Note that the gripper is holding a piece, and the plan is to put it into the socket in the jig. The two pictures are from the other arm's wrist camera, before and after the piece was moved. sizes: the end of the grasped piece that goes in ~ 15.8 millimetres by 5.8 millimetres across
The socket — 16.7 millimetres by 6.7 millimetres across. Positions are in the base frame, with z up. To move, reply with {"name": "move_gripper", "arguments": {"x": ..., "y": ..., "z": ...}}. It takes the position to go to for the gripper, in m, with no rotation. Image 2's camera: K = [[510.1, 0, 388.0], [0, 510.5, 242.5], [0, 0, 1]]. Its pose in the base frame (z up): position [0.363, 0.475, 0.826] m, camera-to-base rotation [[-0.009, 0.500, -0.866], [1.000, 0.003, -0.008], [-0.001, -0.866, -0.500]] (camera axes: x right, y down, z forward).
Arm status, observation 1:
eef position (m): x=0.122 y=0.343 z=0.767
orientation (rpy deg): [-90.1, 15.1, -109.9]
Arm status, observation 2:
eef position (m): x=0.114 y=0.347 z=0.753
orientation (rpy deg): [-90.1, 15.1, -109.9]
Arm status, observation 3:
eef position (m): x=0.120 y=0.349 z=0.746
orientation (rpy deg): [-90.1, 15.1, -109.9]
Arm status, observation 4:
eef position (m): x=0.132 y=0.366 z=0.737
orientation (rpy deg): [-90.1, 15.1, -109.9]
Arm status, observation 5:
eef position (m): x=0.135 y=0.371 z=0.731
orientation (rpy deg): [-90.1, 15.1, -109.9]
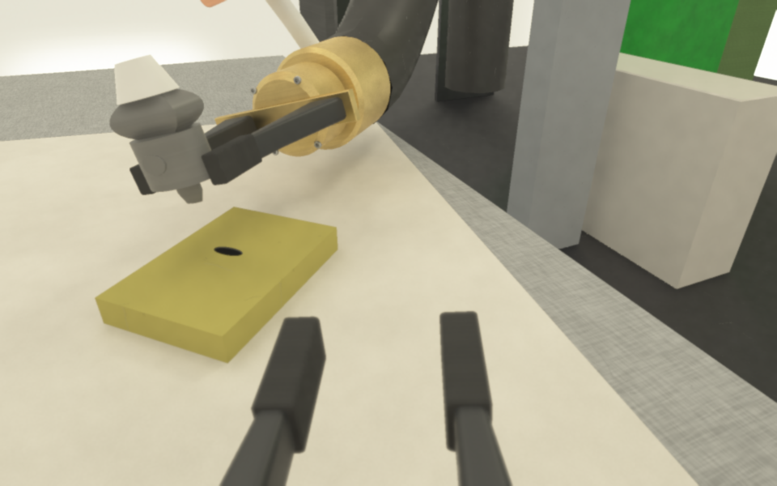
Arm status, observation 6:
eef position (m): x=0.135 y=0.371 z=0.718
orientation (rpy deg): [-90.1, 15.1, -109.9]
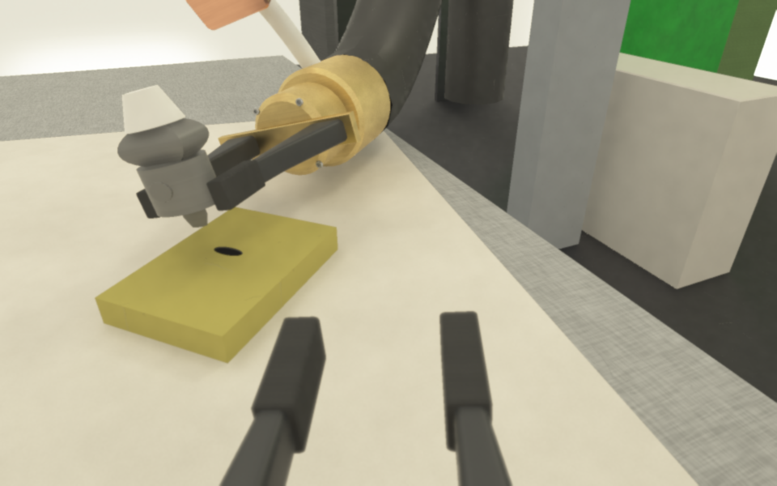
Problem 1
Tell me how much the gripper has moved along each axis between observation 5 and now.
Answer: x=0.000 y=0.000 z=-0.013
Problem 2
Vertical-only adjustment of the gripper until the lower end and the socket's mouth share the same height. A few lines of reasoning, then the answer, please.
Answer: Now at x=0.135 y=0.371 z=0.718
Move by x=0.000 y=0.000 z=-0.017
x: 0.135 + 0.000 = 0.135
y: 0.371 + 0.000 = 0.371
z: 0.718 - 0.017 = 0.701
Answer: {"name": "move_gripper", "arguments": {"x": 0.135, "y": 0.371, "z": 0.701}}
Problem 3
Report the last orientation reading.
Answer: [-90.1, 15.1, -109.9]
